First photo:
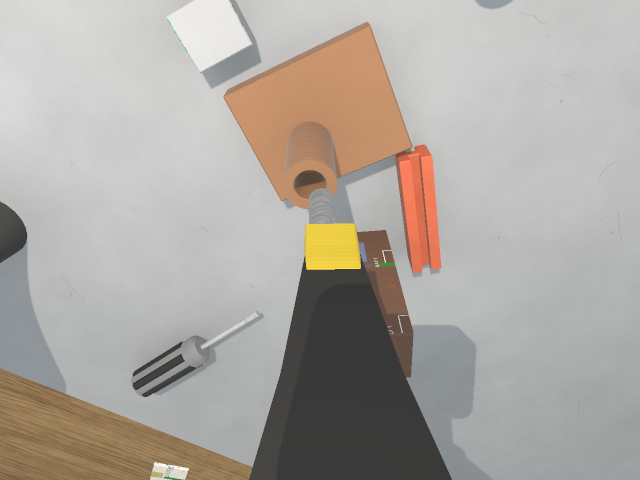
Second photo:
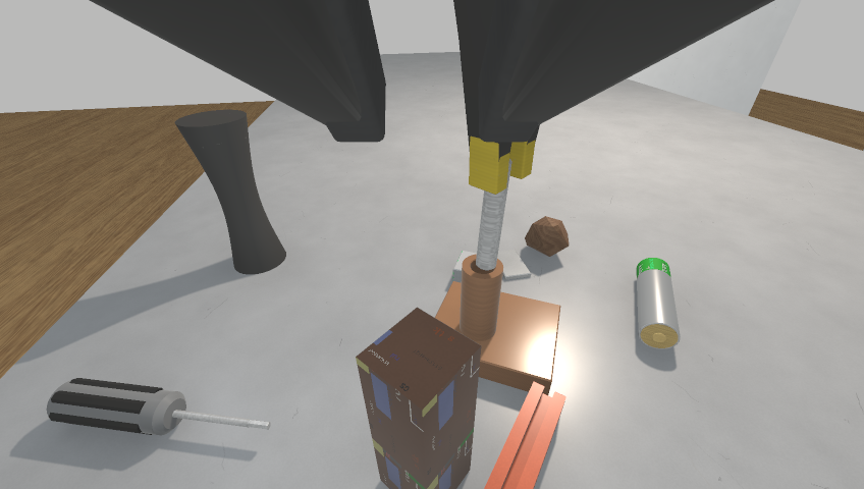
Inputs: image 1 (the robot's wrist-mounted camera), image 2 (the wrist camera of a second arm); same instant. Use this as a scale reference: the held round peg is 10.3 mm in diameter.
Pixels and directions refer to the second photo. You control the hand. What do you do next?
Tilt the held round peg's back end 2.3 degrees left and 3.1 degrees closer to the camera, pivoting on its tip. Shift the held round peg 2 mm left and 6 mm farther from the camera. Then push it straight in.
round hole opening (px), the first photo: (310, 185)
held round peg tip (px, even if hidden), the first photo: (321, 199)
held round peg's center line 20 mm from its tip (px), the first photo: (323, 222)
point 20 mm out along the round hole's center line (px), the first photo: (310, 210)
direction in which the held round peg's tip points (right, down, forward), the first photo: [-0.01, -0.49, 0.87]
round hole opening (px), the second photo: (482, 265)
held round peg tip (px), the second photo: (485, 265)
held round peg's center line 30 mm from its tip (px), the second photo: (492, 212)
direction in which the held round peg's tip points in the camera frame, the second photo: [-0.03, 0.85, 0.52]
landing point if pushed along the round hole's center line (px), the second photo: (485, 272)
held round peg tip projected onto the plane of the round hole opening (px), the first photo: (321, 194)
